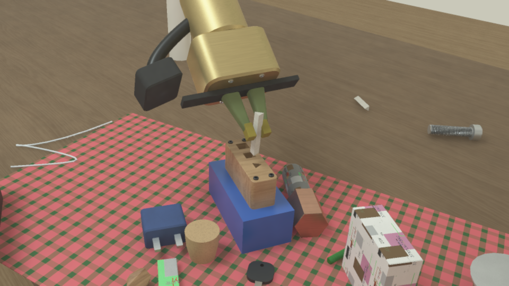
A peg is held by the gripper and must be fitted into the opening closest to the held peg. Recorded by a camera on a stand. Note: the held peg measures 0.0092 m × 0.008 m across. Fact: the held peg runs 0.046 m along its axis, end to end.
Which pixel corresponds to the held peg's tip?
(254, 153)
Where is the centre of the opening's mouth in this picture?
(256, 164)
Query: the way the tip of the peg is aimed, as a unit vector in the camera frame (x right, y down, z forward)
[-0.11, 0.87, 0.47]
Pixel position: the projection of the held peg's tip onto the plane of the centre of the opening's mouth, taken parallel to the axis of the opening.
(253, 164)
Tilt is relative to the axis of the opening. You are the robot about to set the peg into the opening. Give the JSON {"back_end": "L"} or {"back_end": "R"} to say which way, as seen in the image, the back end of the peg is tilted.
{"back_end": "R"}
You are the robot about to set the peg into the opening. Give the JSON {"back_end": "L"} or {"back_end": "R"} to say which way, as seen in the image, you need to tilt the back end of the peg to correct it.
{"back_end": "L"}
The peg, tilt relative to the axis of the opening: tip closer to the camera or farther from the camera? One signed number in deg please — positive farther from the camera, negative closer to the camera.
-1
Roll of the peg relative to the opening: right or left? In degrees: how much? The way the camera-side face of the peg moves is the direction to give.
Can't tell exactly from this view: somewhere between 22° left and 28° right. I'd look again from closer, or from another side.
